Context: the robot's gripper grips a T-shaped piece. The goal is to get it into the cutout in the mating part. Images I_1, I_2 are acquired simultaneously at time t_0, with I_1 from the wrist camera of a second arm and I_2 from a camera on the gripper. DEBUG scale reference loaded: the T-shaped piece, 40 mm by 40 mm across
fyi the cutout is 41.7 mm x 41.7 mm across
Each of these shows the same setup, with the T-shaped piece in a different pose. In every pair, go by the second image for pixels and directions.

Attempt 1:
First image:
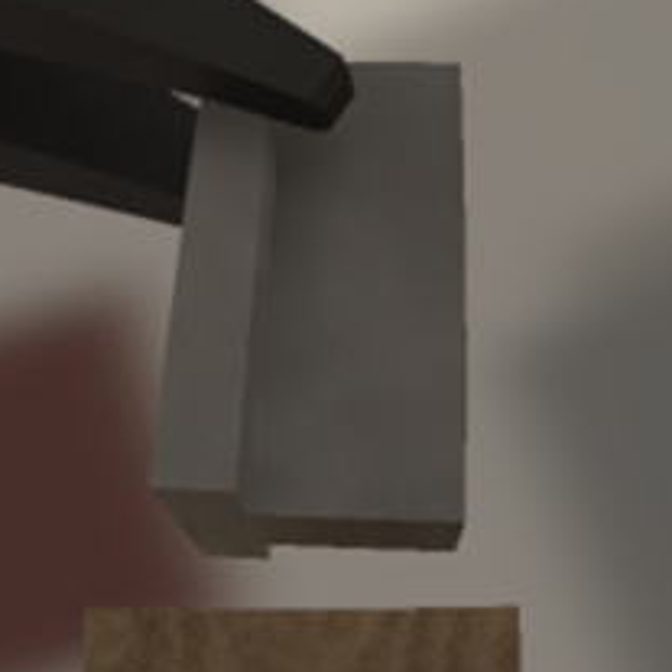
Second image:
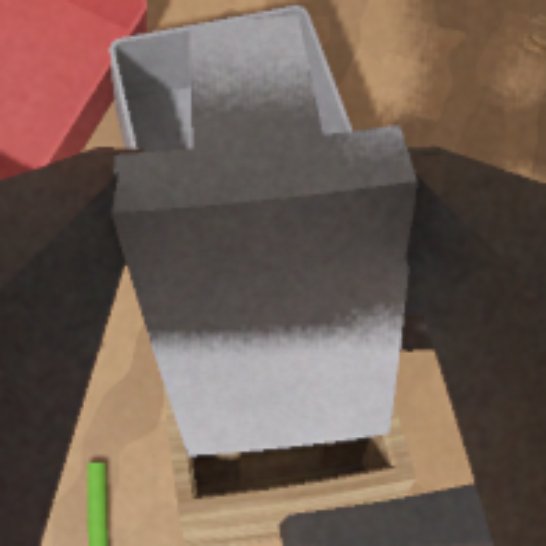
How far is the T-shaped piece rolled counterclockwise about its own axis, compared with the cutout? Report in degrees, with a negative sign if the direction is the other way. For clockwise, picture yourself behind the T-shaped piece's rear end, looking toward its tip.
-4.5
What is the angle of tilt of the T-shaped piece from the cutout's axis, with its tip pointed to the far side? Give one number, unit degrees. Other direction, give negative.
-2.3
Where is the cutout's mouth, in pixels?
(278, 398)
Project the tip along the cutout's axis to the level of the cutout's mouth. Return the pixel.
(276, 389)

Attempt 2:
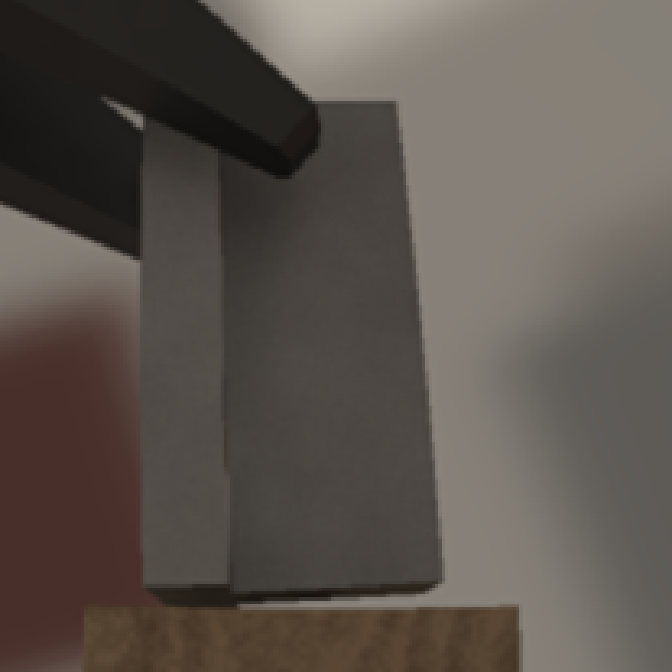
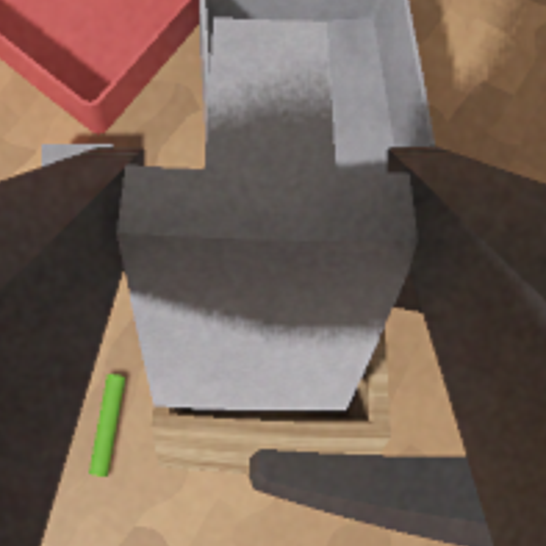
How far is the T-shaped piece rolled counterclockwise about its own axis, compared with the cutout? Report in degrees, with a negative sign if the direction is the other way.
1.8
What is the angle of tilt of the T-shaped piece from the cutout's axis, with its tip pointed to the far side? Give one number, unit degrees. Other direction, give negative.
3.0
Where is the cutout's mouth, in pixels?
(274, 332)
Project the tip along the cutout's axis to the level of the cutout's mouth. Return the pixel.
(250, 333)

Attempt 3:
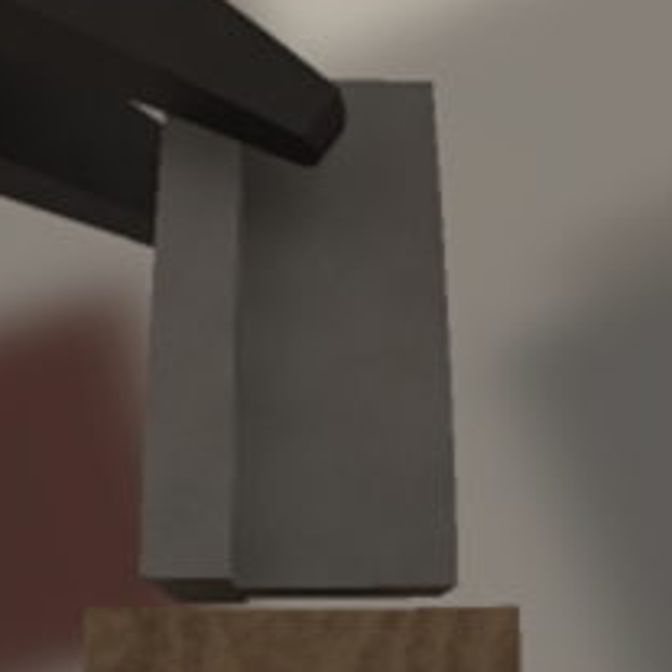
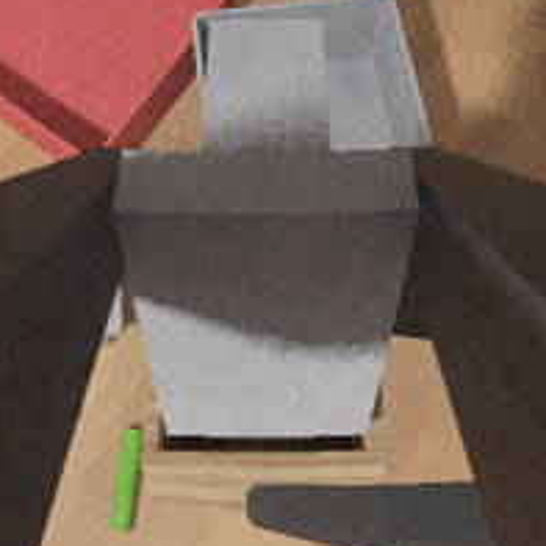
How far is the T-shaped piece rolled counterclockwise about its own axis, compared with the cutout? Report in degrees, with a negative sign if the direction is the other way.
0.0
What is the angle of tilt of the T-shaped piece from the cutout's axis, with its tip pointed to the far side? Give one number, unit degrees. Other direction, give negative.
0.0
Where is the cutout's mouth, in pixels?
(263, 363)
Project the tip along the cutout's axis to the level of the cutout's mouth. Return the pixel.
(266, 361)
